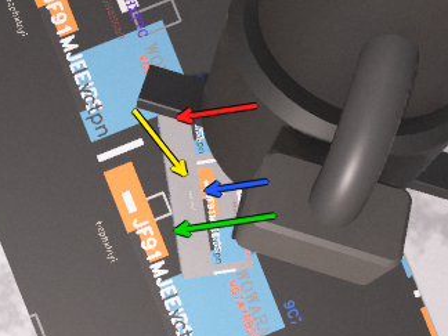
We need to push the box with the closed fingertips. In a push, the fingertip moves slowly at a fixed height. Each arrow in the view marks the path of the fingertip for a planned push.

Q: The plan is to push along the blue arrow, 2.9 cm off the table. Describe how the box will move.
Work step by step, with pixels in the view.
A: The push goes from (266, 181) to (207, 190).
In the view, it goes mostly left.
The center of mass is at (203, 191).
The push's line passes through the center of mass.
Pushing left, through the center of mass, slides it with almost no turn.
Answer: It slides along with almost no turn.
